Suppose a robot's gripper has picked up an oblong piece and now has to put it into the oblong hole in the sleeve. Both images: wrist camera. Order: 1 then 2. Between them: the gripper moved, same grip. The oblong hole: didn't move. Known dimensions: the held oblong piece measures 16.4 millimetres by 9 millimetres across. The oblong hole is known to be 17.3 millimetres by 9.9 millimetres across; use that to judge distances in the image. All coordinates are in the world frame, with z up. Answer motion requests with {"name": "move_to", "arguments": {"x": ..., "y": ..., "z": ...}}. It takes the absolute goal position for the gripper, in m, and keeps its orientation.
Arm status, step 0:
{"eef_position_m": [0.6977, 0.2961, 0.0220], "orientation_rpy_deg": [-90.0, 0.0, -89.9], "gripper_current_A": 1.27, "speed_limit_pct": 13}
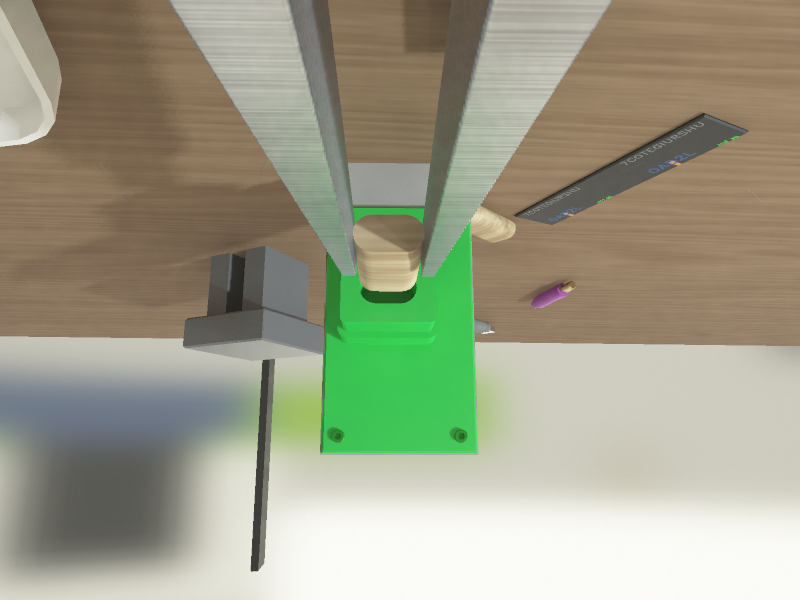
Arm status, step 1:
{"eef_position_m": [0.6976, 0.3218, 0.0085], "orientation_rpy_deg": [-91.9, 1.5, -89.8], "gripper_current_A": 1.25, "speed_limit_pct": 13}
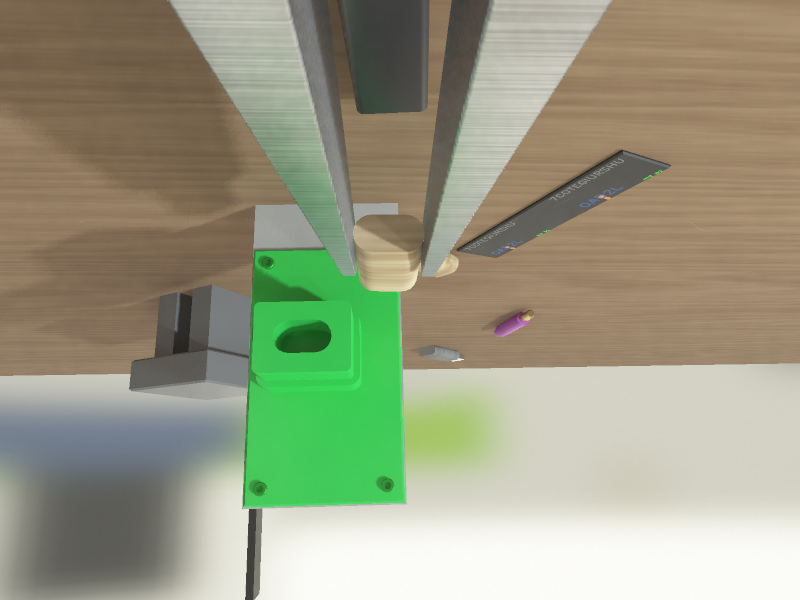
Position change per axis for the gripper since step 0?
[-0.0001, 0.0257, -0.0135]
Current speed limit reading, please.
13%
